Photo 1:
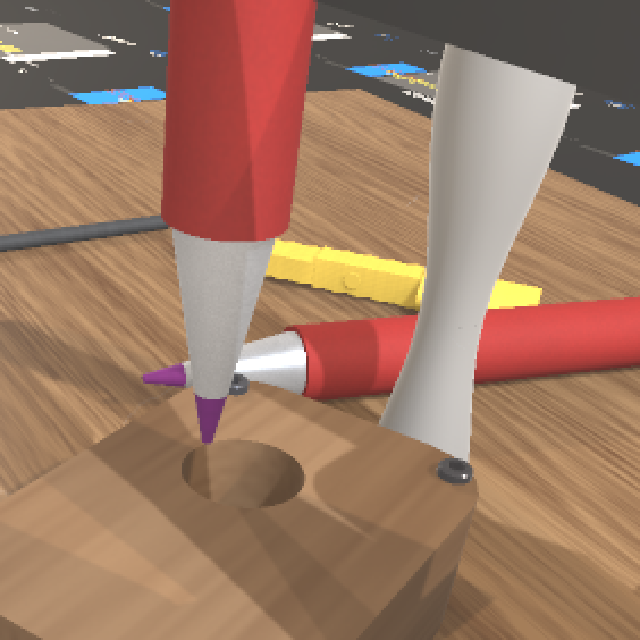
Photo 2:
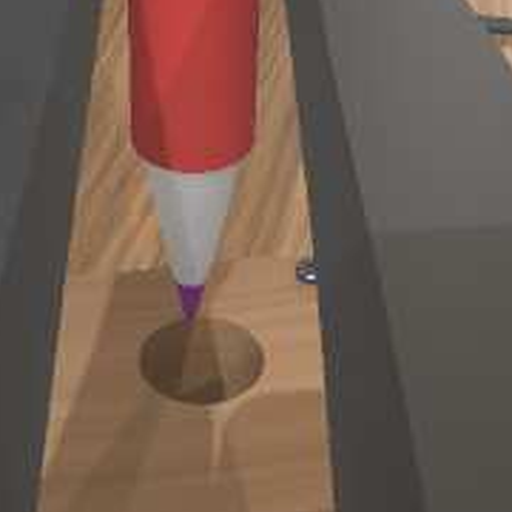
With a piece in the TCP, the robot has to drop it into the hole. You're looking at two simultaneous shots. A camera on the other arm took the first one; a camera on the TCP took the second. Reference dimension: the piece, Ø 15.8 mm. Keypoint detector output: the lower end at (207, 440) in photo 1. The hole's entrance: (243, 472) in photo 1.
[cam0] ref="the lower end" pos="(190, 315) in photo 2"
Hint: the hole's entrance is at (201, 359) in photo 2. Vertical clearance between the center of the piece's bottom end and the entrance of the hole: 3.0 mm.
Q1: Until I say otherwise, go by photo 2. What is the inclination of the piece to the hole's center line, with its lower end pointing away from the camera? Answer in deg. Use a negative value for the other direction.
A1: 0
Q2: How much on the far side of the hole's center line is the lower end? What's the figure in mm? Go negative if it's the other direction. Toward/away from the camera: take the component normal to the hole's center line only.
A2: +6
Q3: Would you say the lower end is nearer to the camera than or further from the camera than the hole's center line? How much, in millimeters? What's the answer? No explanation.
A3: further, 6 mm
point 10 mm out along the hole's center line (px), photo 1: (250, 410)
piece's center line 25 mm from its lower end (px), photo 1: (221, 271)
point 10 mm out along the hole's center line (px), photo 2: (202, 308)
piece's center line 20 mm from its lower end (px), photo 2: (191, 208)
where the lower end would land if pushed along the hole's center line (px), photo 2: (189, 330)
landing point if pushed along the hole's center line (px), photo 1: (205, 458)
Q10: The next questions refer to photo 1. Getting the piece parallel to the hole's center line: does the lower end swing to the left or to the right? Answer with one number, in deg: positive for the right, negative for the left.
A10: 0
